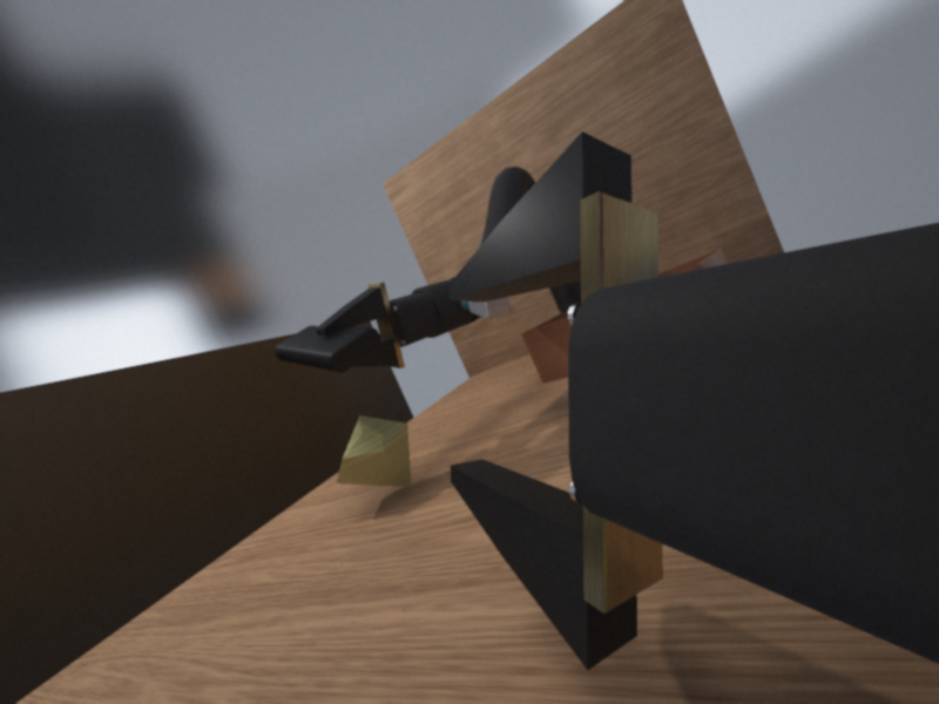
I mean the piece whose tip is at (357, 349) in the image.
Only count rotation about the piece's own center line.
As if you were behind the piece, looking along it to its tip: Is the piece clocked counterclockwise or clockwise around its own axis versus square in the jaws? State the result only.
Clockwise
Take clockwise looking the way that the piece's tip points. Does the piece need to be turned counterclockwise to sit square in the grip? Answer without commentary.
Yes
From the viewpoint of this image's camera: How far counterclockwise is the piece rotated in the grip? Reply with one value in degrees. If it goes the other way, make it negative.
+16
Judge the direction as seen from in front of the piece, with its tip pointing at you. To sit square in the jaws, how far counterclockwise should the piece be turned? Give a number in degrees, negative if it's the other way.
-16
